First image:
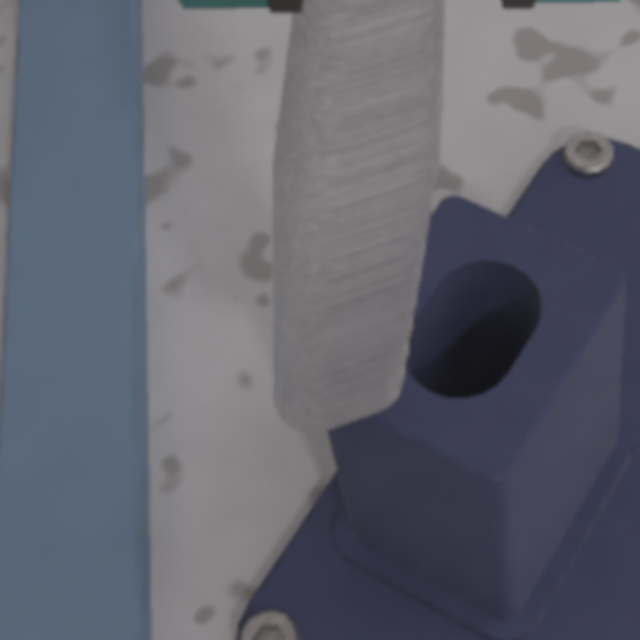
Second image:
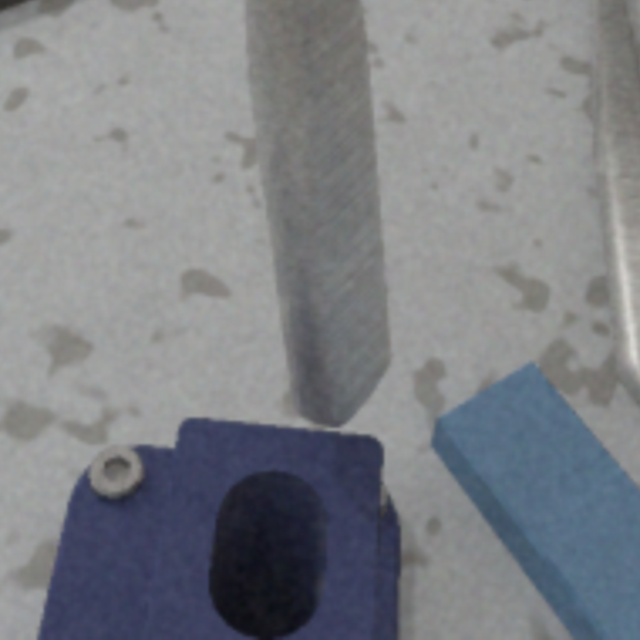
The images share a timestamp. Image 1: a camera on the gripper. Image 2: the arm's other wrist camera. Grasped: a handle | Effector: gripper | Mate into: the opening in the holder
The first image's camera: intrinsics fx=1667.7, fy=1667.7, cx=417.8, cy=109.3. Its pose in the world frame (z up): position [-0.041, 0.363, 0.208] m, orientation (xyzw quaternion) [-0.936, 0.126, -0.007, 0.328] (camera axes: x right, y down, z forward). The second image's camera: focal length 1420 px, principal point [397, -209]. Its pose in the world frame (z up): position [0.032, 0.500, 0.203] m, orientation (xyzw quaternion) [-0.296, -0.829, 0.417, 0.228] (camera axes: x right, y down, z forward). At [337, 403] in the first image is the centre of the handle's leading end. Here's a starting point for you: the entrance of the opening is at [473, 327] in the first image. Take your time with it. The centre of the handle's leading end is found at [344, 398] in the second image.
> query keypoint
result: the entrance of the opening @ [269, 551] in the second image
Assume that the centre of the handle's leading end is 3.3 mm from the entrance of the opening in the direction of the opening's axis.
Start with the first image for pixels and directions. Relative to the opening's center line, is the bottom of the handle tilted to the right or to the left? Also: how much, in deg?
left, 7°
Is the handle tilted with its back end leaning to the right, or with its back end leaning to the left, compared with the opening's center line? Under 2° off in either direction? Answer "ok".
right
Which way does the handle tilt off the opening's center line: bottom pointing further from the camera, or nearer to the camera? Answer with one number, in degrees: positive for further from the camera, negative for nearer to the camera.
8
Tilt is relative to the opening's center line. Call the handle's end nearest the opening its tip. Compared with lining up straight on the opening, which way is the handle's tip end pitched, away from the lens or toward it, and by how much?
Away from the lens, 8°
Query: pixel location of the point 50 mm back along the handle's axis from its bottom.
[358, 140]
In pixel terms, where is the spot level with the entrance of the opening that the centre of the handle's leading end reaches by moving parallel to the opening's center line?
[341, 419]
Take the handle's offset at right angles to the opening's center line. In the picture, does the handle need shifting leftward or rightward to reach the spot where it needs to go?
It needs shifting rightward.
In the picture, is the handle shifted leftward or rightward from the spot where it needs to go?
It's shifted leftward.
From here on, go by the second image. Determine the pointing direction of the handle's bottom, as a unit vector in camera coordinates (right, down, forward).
[0.05, 0.85, 0.53]
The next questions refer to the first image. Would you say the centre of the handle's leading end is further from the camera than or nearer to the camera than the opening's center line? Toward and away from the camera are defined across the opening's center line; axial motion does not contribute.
nearer
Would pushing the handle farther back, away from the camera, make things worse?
No
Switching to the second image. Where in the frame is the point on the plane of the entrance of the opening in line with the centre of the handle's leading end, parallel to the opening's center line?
[341, 416]
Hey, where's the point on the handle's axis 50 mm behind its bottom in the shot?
[307, 44]
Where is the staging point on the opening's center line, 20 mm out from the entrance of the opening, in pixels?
[287, 434]
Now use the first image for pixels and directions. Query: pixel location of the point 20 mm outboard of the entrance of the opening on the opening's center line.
[463, 215]
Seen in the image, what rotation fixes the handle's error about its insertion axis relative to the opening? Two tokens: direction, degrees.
anticlockwise 36
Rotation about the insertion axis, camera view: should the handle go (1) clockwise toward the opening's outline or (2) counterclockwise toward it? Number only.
2
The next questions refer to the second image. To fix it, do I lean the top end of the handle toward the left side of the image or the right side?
Right side
